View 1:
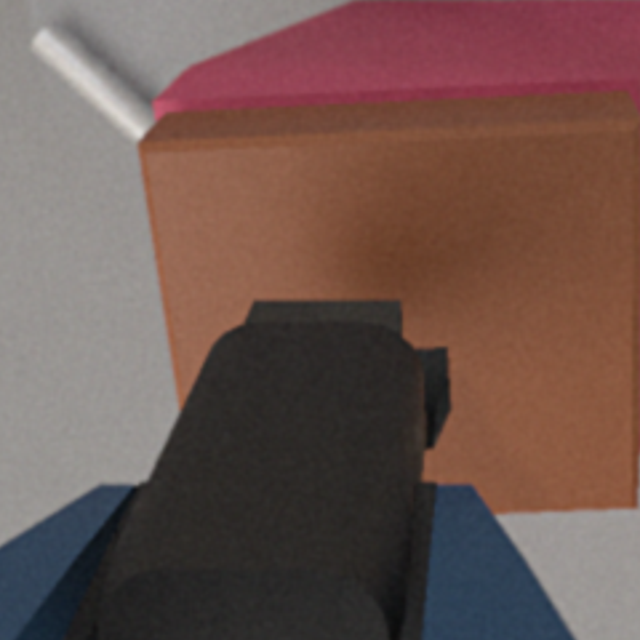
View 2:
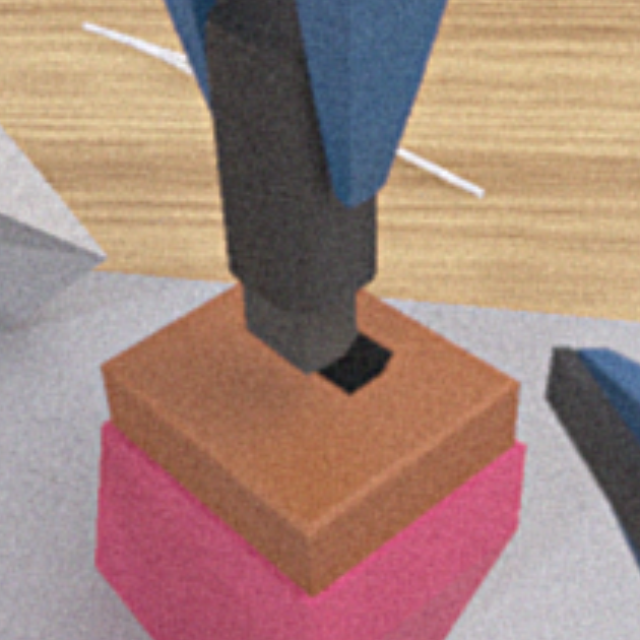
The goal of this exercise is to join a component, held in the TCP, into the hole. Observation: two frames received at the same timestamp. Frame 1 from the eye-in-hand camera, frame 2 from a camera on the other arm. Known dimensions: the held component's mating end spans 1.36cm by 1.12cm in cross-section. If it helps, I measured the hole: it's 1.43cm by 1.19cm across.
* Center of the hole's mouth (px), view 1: [383, 401]
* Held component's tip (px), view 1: [330, 355]
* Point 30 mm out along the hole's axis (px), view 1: [361, 546]
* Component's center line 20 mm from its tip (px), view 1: [306, 450]
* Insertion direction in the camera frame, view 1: [0.00, -0.44, 0.90]
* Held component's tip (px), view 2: [305, 336]
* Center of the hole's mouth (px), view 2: [344, 355]
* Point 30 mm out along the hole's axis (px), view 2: [339, 196]
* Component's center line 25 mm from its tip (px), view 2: [297, 192]
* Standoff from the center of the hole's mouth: 12.6 mm
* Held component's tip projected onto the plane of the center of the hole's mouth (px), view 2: [309, 399]
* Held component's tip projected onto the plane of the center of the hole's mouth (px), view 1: [343, 308]

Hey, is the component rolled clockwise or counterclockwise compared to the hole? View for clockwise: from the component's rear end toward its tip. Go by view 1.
Clockwise

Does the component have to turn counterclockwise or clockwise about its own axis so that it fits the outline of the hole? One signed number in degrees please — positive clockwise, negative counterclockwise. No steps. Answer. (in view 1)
-3

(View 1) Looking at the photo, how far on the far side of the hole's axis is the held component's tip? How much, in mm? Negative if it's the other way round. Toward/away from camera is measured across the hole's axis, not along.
-9.3

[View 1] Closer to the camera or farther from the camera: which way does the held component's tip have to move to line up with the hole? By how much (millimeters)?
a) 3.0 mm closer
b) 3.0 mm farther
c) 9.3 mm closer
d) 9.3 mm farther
d

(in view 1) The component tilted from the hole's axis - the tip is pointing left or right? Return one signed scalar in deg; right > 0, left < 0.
0
